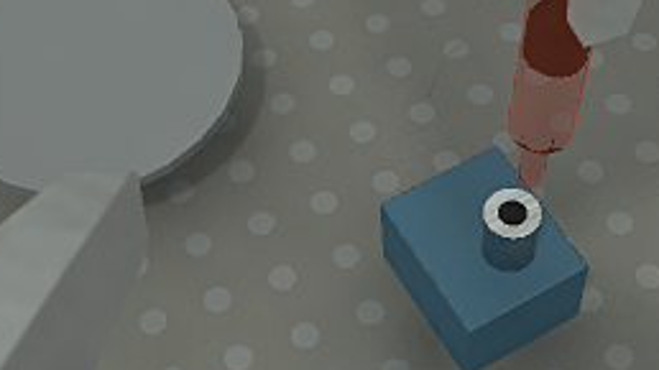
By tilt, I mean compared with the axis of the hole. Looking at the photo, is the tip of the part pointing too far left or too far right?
It's pointing too far left.

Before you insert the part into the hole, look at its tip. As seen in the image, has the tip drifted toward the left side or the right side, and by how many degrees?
The left side, 2 degrees

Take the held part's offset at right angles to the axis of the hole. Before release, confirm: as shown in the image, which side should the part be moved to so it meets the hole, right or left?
Left

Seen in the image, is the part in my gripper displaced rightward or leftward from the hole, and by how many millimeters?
Rightward, 2 mm

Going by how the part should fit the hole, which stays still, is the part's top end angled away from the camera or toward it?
The top end is angled 2 degrees away from the camera.

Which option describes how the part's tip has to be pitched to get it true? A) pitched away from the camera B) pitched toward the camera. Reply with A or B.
A

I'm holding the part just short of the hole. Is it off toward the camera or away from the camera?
It's off toward the camera.

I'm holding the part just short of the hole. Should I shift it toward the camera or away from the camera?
I should shift it away from the camera.
